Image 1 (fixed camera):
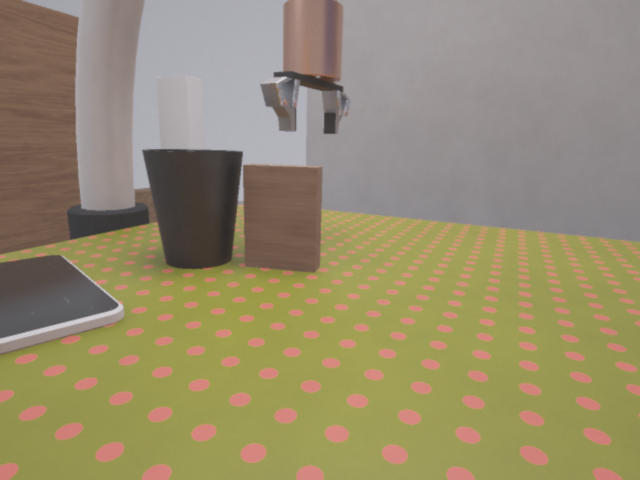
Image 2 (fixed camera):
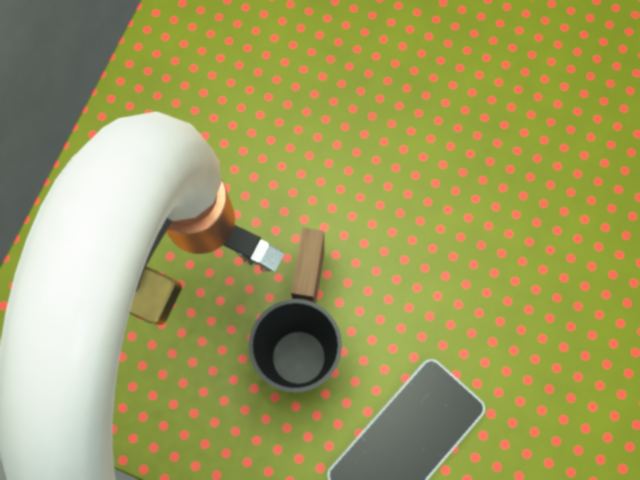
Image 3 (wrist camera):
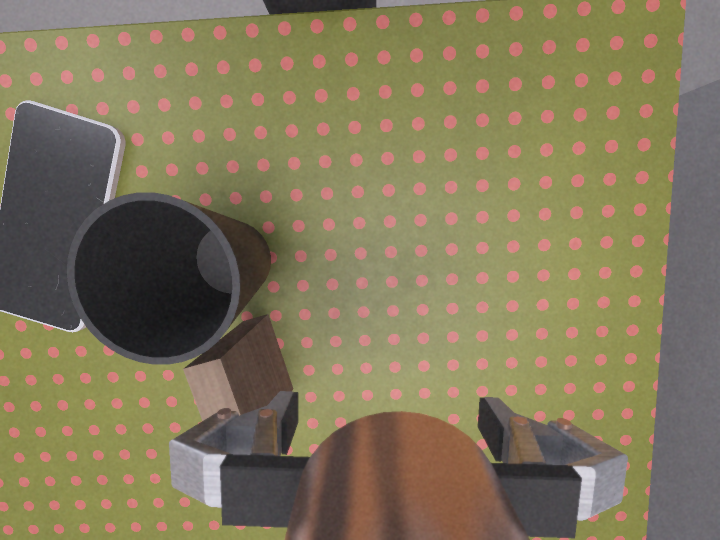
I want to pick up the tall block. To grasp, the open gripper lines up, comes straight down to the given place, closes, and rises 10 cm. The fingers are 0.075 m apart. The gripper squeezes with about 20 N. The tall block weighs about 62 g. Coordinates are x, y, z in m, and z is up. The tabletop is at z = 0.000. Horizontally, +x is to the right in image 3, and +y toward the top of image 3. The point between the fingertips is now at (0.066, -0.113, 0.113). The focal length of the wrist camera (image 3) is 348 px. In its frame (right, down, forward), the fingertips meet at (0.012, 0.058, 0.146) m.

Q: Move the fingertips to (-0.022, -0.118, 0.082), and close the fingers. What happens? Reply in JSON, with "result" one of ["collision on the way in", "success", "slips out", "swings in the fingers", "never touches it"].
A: {"result": "success"}
